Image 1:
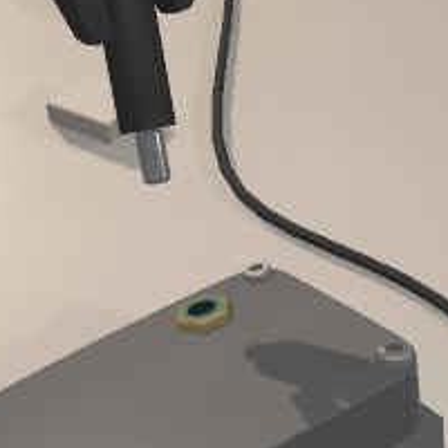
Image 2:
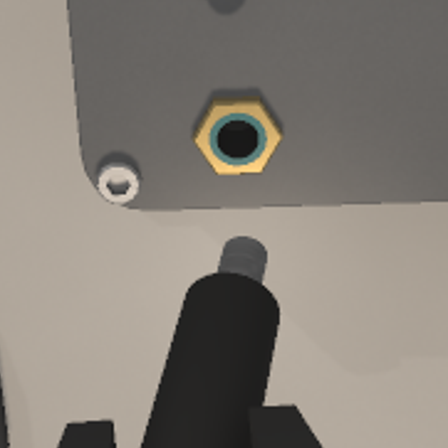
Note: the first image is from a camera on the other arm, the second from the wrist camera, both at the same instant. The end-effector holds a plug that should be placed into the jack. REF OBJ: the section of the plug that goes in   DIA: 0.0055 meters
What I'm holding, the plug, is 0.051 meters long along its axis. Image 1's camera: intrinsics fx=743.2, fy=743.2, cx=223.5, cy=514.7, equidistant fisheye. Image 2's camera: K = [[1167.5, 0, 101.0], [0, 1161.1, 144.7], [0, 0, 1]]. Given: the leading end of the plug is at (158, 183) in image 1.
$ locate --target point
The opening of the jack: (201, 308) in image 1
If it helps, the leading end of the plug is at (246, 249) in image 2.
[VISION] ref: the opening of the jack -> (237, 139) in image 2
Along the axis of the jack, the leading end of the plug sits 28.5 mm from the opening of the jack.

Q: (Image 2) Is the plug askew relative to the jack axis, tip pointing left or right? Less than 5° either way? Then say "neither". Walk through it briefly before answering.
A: Tip at (246, 249)
30 mm back along its center line: (201, 433)
If it were straight, that would be at (254, 391)
The difference has a component of 55.9 px left
At about 10.11 px/mm, that's 55.9 / 10.11 = 5.5 mm
Its rear end leans asin(5.5 / 30) = 11° that way, so its tip points right
So: Right

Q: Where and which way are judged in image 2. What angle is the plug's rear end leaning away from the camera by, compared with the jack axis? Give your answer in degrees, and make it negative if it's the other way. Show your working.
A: If it were straight, the plug would be seen about 28° from end-on
It's seen about 40° from end-on
Its rear end leans 40 - 28 = 12° farther from the camera, so its tip points closer to the camera
So: 12

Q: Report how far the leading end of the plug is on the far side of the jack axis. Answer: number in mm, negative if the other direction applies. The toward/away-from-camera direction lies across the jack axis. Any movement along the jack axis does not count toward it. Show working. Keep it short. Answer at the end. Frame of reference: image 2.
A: Image 2: tip at (246, 249), jack at (237, 139)
Image 1: tip at (158, 183), jack at (201, 308)
Let g be the gap along the axis, d the offset away from image 2's camera, and s the offset to the right in image 2
s ≈ 0.3 mm
In image 2 it looks 13.5 mm out along the axis: 0.38 g + 0.93 d = 13.5
In image 1 it looks 26.5 mm out along the axis: 0.89 g + 0.43 d - 0.17 s = 26.5
Solving: g = 28.4 mm, d = 2.9 mm
So: 2.9

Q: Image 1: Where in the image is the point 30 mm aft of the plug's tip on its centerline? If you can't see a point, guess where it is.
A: (131, 37)

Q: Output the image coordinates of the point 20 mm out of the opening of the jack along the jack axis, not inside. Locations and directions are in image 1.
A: (177, 223)

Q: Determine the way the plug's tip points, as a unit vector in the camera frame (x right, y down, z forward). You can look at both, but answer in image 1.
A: [0.16, 0.86, 0.49]

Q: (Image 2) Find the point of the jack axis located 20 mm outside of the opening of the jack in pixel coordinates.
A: (241, 198)

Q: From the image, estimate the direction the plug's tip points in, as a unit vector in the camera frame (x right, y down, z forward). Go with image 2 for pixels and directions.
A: [0.25, -0.55, 0.80]

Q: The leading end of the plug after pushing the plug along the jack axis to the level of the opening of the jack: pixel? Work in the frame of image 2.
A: (240, 158)

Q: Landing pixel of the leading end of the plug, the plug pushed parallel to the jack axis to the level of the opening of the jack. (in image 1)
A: (194, 304)

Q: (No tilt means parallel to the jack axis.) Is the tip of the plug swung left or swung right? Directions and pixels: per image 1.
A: It's swung left.

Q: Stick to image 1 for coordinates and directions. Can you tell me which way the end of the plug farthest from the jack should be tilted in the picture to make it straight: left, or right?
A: Left
